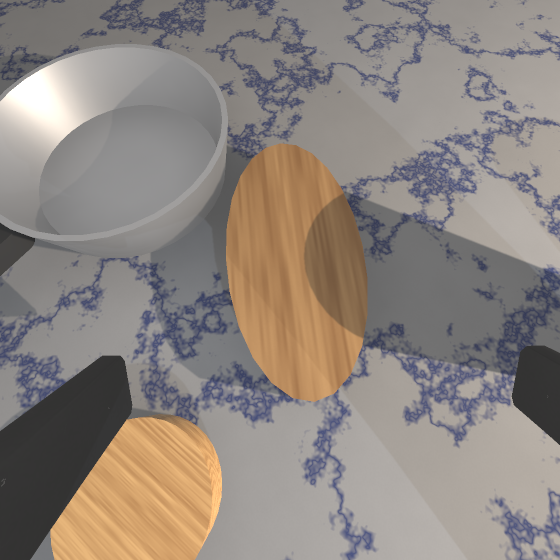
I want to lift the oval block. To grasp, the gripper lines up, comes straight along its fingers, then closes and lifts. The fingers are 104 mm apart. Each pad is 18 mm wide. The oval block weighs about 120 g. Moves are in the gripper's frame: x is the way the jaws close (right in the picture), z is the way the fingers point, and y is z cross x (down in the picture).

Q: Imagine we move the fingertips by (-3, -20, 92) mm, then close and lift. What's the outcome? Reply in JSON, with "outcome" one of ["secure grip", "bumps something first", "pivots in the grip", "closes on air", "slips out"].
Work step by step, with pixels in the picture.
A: Open fingertips: (199, 253) and (388, 248)
Their height above the table: 21 mm
Way in: clear.
The fingers overlap it by 7 mm from their tips.
Width at the pads: 74 mm
Once gripped, the pads press on it head-on.
Weight: about 120 g
Center of mass: (293, 259)
The pads can hold that.
Answer: {"outcome": "secure grip"}

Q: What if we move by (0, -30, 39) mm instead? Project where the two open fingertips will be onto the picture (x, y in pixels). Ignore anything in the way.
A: (167, 250) and (449, 243)

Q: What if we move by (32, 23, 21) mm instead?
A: (255, 403) and (549, 397)

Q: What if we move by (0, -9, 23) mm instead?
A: (158, 320) and (468, 313)

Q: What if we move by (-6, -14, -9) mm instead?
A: (75, 354) and (529, 343)

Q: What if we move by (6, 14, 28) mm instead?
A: (186, 372) and (465, 366)

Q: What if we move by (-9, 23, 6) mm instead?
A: (119, 438) and (456, 431)
